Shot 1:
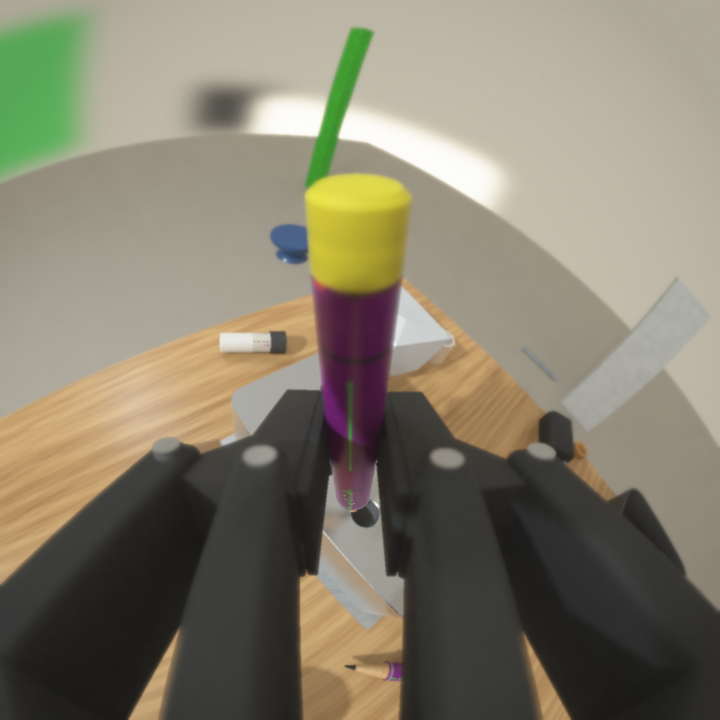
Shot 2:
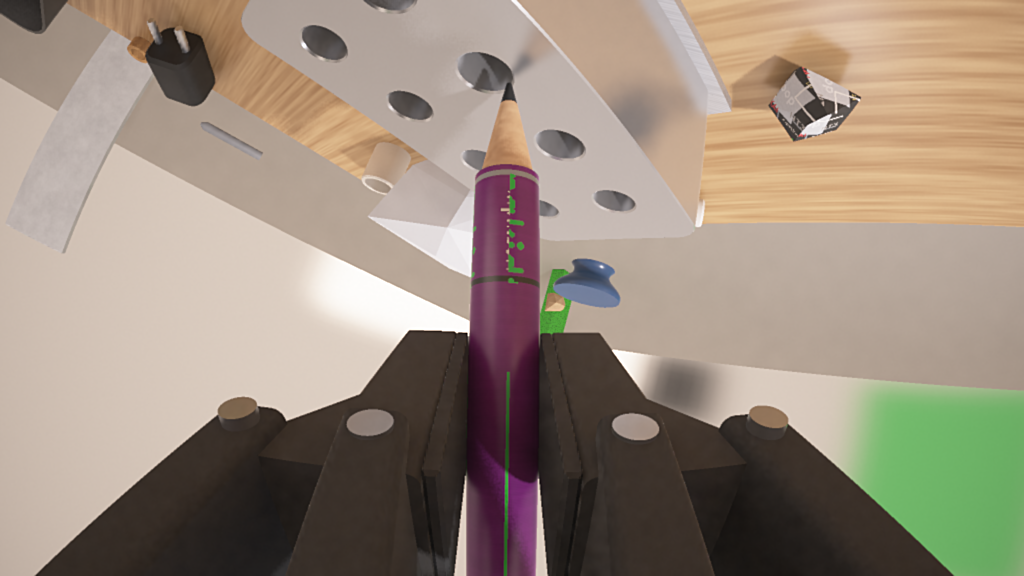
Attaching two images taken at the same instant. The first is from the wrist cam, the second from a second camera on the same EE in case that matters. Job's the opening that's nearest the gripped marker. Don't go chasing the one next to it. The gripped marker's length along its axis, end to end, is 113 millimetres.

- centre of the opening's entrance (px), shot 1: (365, 513)
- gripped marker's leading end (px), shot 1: (352, 511)
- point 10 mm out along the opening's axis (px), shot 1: (373, 506)
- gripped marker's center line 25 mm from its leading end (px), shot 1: (353, 490)
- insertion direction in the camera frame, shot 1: [-0.29, 0.63, 0.72]
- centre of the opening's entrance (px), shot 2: (484, 73)
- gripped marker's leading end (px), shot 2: (509, 84)
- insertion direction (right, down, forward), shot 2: [0.28, -0.93, 0.24]
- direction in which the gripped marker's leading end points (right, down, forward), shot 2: [0.01, -0.97, 0.23]
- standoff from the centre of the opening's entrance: 1.3 mm
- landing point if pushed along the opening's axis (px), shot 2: (511, 79)
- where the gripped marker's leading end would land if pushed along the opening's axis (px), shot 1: (351, 512)
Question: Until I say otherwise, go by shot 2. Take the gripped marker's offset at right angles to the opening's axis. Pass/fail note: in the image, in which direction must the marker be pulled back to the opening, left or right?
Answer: Left
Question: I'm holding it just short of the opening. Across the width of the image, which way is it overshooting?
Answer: To the right.
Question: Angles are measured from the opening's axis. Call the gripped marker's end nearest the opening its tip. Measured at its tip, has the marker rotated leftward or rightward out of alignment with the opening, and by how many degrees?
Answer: Leftward, 15°
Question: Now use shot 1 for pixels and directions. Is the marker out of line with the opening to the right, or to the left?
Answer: left
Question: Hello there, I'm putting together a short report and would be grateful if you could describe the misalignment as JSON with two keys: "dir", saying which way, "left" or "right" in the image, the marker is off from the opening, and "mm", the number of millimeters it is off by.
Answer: {"dir": "left", "mm": 5.7}
